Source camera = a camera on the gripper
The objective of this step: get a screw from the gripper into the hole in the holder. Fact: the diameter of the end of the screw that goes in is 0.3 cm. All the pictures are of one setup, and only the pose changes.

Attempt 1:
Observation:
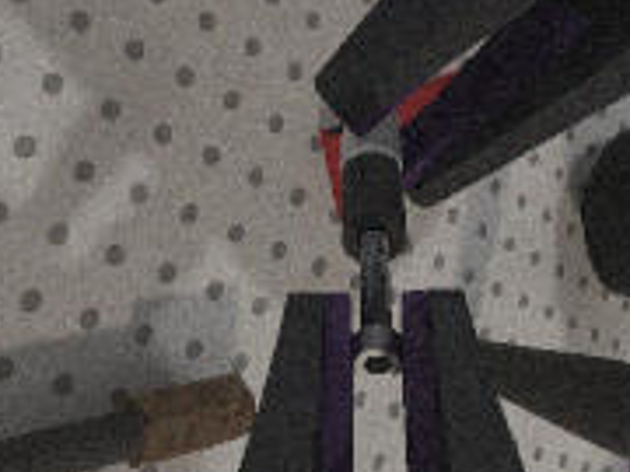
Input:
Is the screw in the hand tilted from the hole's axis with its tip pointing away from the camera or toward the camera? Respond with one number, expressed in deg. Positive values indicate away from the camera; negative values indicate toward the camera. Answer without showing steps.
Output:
0
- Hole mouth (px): (373, 239)

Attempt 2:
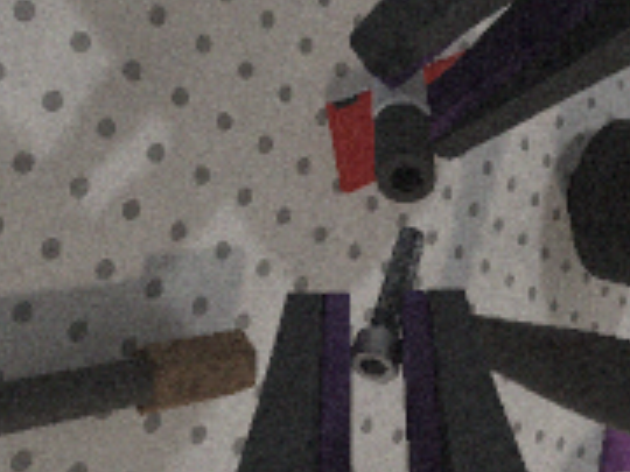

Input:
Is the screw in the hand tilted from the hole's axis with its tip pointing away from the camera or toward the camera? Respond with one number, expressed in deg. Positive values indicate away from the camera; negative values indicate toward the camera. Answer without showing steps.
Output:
-4
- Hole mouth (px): (406, 179)

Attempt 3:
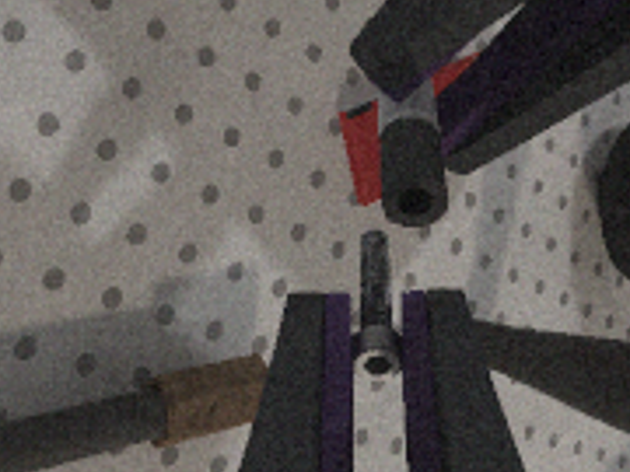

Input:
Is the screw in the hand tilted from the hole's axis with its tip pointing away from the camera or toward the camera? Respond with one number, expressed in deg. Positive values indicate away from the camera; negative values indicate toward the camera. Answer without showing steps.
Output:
-1
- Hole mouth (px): (415, 202)

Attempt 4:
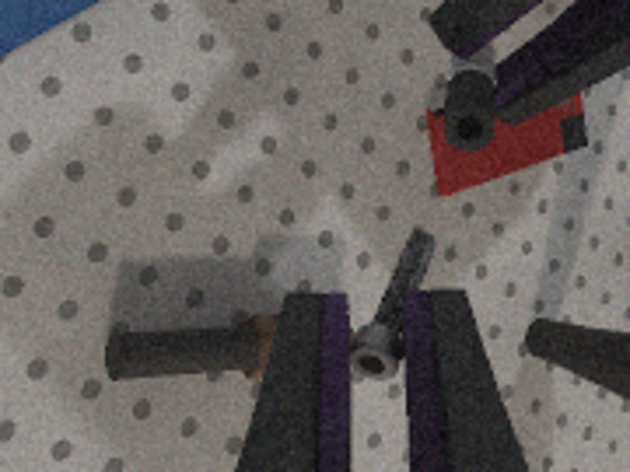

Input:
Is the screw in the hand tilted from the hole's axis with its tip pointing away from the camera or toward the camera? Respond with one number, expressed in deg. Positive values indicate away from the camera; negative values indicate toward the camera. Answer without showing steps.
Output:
-7
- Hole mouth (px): (469, 129)

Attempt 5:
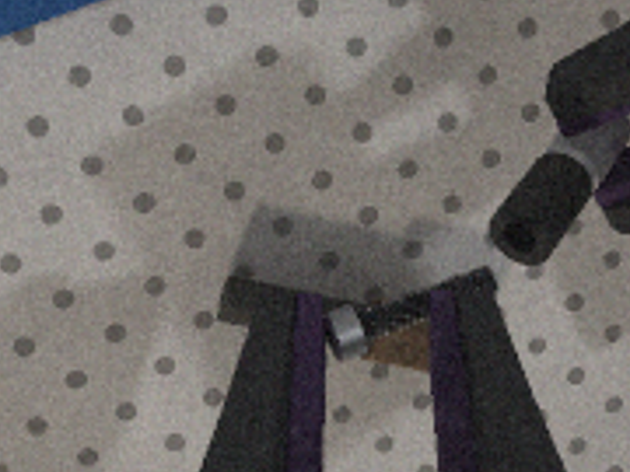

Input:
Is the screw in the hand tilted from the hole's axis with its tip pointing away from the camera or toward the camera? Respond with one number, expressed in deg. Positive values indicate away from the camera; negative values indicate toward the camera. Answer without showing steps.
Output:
-17
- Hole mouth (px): (519, 238)

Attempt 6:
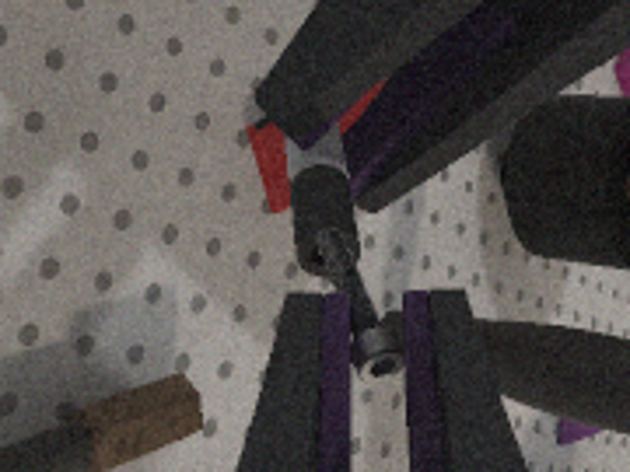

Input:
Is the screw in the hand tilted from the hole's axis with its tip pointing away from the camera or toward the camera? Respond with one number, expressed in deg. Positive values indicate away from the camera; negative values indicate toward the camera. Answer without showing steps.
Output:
-5
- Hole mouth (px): (328, 253)

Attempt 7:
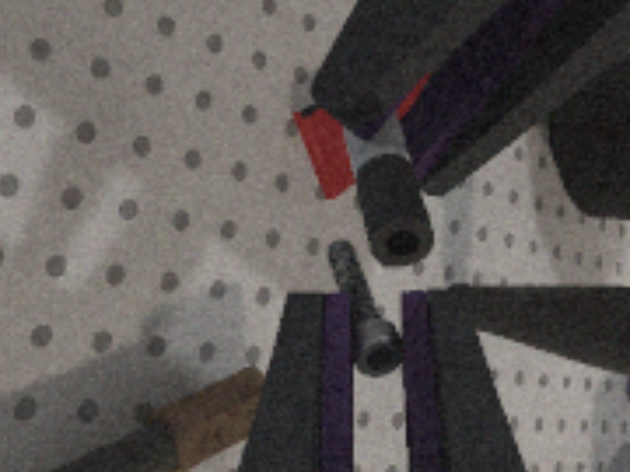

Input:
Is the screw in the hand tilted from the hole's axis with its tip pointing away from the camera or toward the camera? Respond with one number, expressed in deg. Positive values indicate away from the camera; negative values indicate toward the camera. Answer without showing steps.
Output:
8
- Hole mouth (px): (402, 243)

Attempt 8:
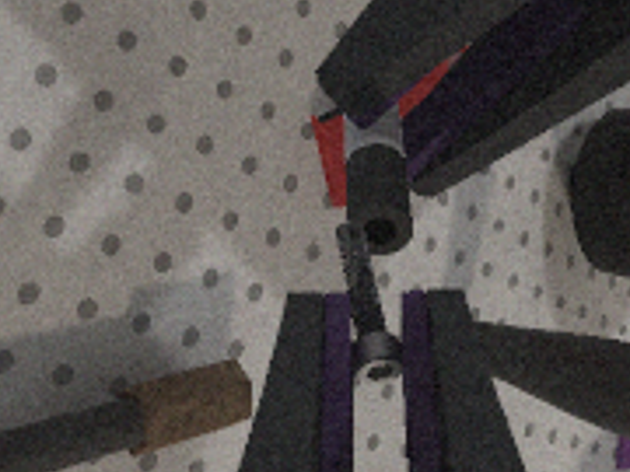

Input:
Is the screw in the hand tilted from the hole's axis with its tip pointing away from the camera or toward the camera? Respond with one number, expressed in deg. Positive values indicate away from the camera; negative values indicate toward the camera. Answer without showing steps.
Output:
-9
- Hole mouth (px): (380, 231)
